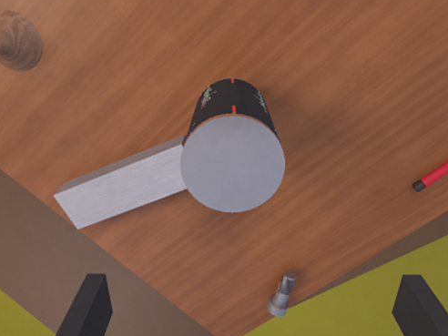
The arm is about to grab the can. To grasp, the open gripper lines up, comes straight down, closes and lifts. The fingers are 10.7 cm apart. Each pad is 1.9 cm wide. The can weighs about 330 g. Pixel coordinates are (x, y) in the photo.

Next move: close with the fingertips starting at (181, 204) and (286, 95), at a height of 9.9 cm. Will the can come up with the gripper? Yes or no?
Yes
